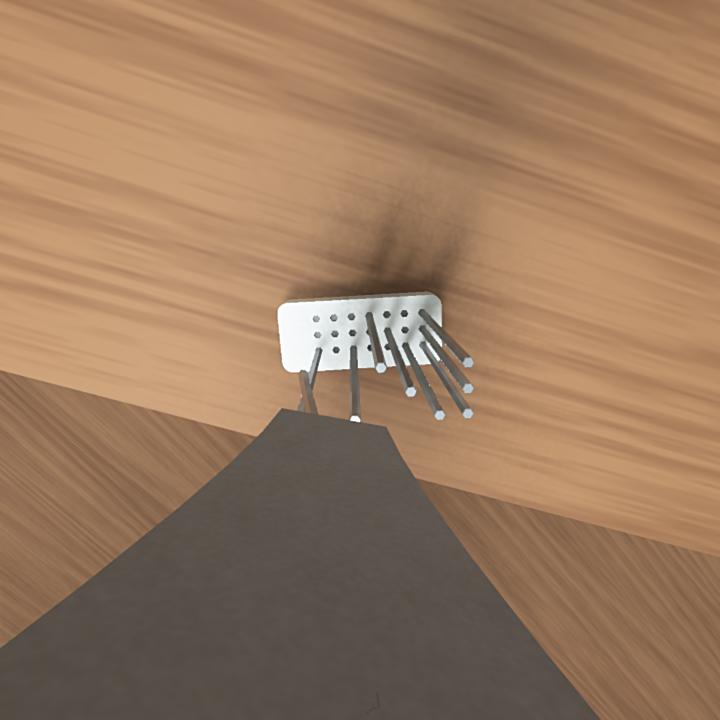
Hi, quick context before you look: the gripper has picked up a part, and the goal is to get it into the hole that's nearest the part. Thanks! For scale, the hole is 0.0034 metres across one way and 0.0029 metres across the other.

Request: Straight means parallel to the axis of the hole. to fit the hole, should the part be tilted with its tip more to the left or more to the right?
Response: right
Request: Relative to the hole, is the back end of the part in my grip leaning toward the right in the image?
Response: Yes
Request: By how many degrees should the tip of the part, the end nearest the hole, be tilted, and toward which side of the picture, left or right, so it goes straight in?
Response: 9.2° to the right
